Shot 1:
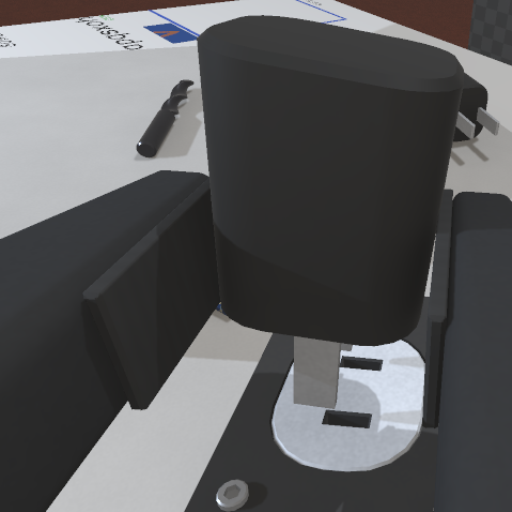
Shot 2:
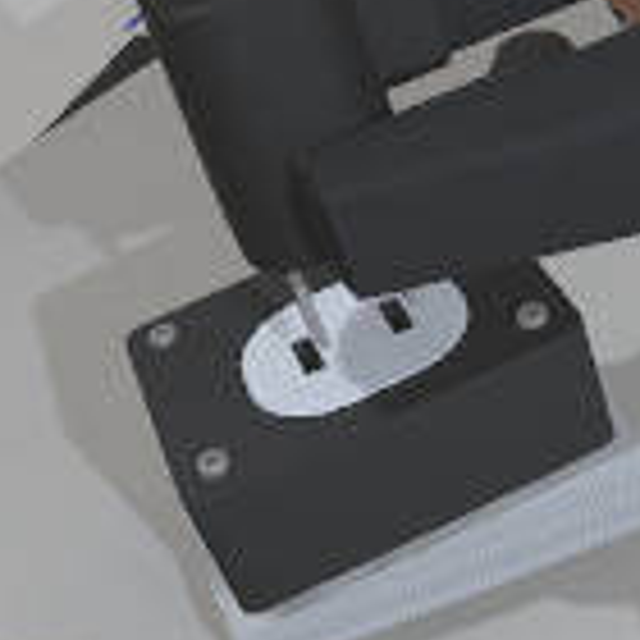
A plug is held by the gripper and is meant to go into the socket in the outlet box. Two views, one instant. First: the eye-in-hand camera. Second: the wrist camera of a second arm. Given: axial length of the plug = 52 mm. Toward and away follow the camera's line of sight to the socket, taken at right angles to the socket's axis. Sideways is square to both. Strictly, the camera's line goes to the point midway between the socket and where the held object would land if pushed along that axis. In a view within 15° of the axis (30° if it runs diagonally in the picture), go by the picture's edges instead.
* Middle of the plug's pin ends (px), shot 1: (325, 373)
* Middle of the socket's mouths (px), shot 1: (354, 389)
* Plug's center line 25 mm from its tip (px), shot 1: (332, 246)
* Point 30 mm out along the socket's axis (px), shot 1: (355, 243)
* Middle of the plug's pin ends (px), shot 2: (364, 316)
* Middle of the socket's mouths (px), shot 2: (351, 335)
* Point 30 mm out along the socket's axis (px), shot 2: (280, 148)
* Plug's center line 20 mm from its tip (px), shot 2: (313, 185)
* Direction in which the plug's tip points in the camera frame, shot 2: [0.20, 0.83, 0.53]
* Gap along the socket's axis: 5.3 mm
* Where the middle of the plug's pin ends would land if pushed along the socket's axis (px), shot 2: (376, 347)
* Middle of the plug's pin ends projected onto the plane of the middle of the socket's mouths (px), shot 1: (326, 396)
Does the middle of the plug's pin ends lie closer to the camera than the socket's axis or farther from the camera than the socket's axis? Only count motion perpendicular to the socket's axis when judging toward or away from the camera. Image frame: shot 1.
Closer
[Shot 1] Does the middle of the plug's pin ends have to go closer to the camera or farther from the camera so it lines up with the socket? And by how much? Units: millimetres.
1.0 mm farther
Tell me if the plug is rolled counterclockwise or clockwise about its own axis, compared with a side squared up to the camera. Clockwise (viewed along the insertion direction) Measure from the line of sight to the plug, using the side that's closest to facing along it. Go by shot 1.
Clockwise
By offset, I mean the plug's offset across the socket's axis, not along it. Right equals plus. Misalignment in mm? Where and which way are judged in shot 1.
-4.9 mm
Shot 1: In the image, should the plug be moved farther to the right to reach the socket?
Yes
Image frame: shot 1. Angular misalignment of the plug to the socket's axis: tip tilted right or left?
Left
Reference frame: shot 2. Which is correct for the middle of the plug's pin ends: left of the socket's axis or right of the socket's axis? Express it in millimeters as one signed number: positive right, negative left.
2.5
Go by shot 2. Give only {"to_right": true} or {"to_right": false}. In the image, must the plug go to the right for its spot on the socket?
{"to_right": false}
